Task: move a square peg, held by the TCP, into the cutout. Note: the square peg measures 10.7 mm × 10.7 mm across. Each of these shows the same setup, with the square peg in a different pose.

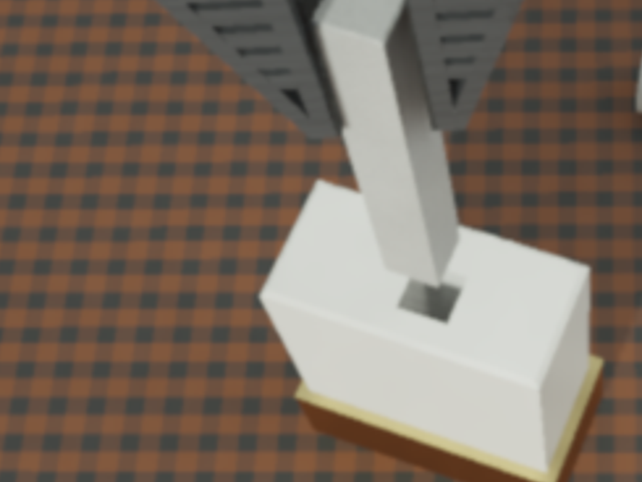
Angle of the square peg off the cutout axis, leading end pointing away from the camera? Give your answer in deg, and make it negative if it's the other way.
0

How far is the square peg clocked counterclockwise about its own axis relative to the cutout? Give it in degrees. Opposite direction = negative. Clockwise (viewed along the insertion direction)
0

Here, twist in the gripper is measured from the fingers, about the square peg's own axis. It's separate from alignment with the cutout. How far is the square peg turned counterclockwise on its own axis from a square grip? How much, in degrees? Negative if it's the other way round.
-24

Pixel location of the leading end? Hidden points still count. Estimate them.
(423, 255)

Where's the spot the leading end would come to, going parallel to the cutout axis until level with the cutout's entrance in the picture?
(432, 291)

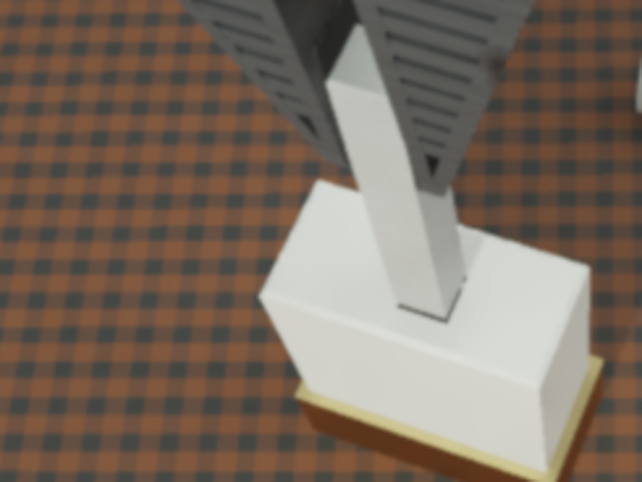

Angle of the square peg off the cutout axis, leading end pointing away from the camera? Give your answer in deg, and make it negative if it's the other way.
0

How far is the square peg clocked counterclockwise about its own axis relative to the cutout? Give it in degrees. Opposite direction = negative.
0

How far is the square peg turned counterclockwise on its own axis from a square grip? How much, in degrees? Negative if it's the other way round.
0

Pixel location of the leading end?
(431, 287)

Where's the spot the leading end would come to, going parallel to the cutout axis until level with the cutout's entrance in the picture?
(432, 292)

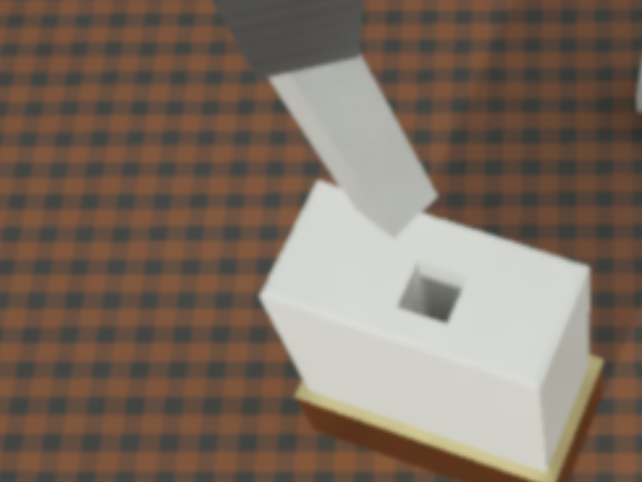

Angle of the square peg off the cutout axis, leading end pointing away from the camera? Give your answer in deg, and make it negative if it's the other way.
-7

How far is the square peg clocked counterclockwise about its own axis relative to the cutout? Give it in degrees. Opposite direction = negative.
-23

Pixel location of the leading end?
(396, 204)

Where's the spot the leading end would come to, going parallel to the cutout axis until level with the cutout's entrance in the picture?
(419, 287)

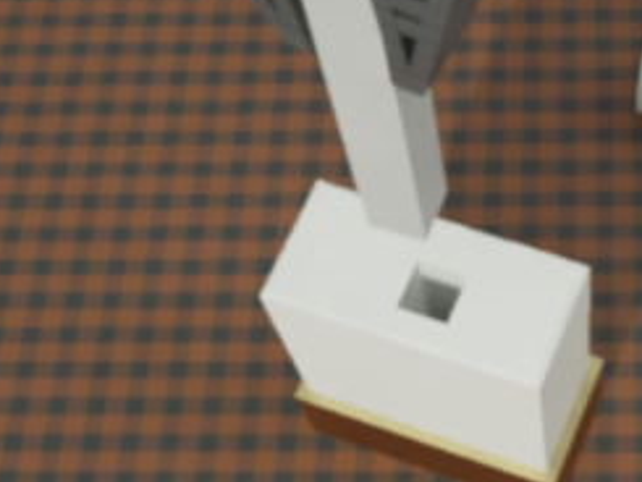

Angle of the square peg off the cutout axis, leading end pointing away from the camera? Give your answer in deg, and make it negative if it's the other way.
1

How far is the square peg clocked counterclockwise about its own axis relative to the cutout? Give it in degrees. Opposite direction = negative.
3

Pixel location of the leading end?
(407, 209)

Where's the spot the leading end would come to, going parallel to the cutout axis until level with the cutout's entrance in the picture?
(427, 286)

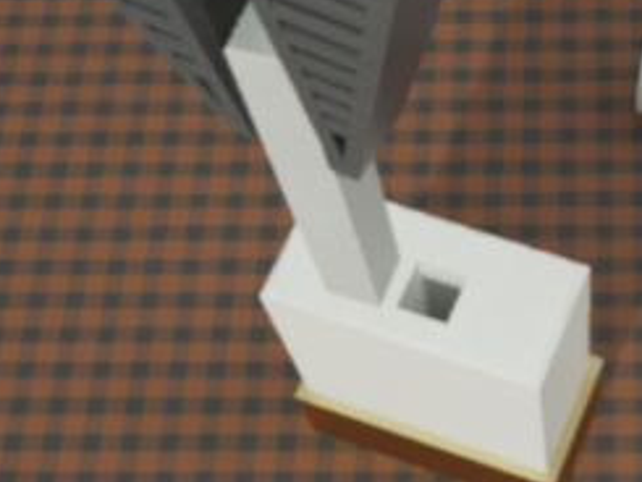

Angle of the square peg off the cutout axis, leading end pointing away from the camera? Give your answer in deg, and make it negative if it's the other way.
0

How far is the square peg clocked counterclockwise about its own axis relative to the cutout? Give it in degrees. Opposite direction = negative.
2

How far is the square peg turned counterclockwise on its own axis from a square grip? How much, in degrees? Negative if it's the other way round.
8

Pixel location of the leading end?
(364, 275)

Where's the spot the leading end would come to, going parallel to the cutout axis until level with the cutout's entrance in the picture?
(377, 314)

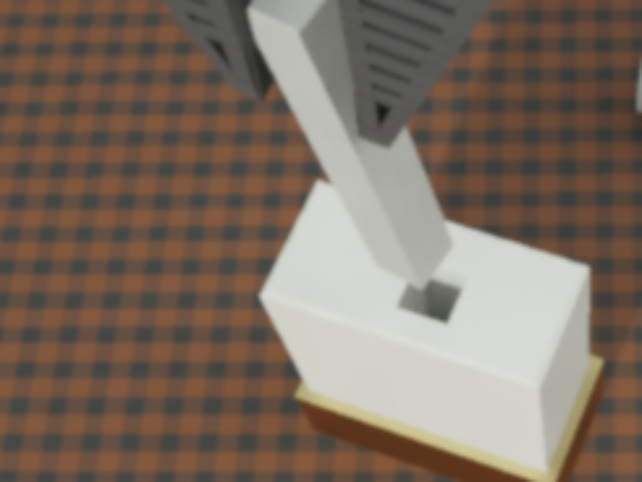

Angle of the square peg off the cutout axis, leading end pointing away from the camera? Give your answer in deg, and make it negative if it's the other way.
-4

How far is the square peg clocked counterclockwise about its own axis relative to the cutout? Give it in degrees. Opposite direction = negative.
-12

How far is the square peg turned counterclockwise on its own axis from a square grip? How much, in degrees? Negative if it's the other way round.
-12

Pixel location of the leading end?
(415, 256)

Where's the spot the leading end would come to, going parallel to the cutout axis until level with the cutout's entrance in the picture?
(424, 291)

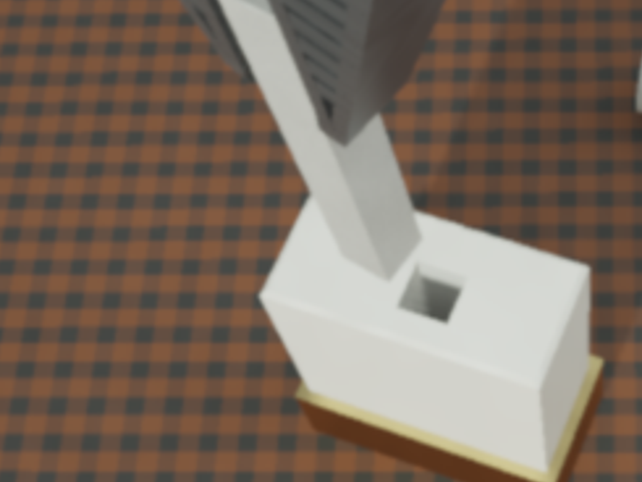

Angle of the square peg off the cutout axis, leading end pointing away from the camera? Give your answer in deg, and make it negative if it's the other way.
-2

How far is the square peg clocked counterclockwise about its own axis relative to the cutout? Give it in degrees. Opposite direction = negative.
-13

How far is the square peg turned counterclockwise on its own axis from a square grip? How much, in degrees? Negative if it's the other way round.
4

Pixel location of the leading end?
(383, 249)

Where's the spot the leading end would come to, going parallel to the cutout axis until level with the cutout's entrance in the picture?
(397, 296)
